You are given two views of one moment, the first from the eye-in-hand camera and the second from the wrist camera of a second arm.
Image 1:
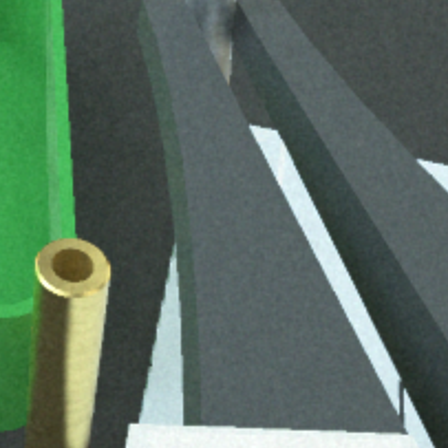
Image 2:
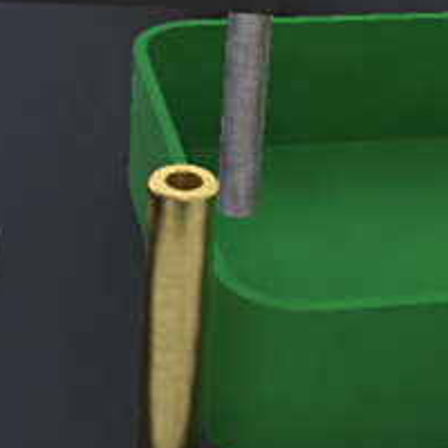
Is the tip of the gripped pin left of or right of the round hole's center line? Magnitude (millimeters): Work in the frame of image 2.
right, 8 mm

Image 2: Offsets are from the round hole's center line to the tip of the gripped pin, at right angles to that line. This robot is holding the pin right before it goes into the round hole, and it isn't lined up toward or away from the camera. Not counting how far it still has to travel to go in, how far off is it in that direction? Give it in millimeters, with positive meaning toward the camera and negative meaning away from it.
+16 mm

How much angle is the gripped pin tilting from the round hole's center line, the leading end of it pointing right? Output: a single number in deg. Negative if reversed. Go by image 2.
1

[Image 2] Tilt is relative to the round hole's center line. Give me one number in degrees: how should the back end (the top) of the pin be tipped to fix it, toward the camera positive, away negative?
+5°

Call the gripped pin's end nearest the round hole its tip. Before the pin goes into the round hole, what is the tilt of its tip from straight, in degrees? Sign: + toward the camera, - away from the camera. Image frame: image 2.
+5°
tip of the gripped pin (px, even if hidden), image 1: (197, 221)
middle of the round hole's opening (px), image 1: (72, 265)
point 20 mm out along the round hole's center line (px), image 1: (81, 164)
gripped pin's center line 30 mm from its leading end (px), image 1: (206, 54)
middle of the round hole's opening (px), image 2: (183, 181)
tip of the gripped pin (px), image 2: (237, 208)
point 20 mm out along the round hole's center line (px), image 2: (190, 62)
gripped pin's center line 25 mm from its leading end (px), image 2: (248, 42)
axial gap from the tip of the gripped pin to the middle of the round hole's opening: 5 mm
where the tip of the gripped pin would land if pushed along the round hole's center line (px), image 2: (234, 240)
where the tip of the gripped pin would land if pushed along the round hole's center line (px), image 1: (192, 247)

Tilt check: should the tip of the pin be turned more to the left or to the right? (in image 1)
left

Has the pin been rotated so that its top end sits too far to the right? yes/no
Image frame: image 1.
no
